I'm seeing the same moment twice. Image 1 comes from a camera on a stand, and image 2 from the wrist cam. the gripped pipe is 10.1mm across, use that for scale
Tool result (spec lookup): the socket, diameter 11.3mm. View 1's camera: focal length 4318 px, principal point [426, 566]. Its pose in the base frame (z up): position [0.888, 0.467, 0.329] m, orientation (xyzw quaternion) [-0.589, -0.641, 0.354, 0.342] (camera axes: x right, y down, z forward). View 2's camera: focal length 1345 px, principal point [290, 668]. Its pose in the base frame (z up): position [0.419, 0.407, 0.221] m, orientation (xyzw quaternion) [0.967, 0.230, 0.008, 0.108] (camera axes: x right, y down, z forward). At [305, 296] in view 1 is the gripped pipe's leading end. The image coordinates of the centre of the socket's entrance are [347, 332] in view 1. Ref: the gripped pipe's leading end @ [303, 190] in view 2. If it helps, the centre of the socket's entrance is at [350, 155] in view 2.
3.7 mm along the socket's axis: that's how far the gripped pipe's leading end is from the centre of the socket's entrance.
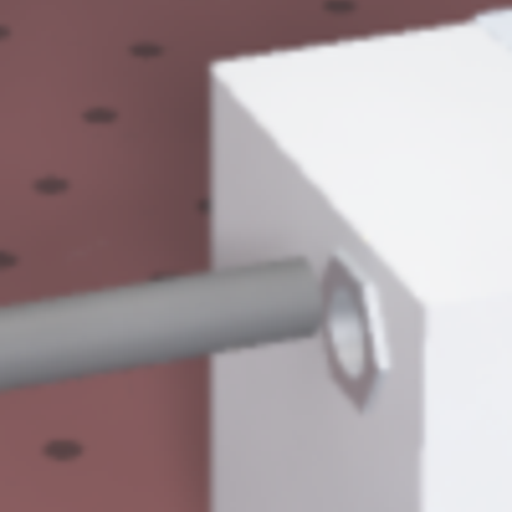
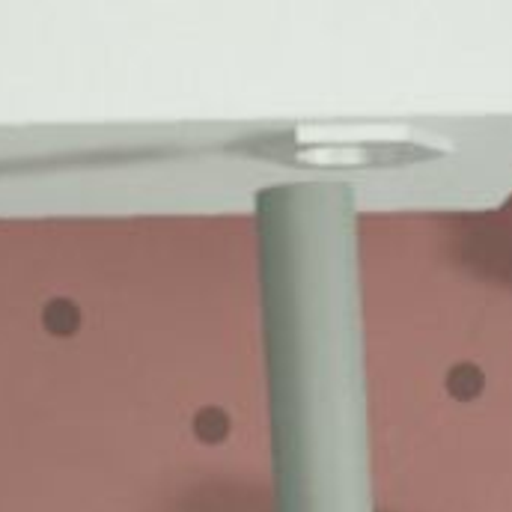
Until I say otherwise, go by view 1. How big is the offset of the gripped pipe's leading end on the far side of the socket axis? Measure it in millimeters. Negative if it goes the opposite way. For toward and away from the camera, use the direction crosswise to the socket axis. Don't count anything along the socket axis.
2.5

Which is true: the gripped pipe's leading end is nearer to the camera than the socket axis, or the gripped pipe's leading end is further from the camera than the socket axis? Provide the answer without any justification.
Further

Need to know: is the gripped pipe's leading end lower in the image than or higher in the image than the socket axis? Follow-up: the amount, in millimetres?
5.3 mm higher

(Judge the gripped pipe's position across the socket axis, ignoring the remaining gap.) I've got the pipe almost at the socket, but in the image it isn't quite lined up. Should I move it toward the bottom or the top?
bottom

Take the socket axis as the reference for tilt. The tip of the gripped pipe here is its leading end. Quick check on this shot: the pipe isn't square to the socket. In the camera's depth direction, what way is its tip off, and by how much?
Away from the camera, 4°

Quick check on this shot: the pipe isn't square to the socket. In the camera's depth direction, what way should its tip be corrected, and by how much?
Toward the camera, 4°
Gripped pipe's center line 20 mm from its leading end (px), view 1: [159, 322]
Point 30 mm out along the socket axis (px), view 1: [121, 373]
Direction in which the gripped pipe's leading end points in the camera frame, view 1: [0.90, -0.18, 0.41]
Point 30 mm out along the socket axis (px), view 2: [351, 451]
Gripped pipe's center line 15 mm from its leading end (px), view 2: [313, 342]
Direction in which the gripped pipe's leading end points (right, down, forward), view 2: [-0.07, -0.98, -0.18]
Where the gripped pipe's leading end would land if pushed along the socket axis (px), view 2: [303, 151]
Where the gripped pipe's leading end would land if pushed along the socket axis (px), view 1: [333, 292]
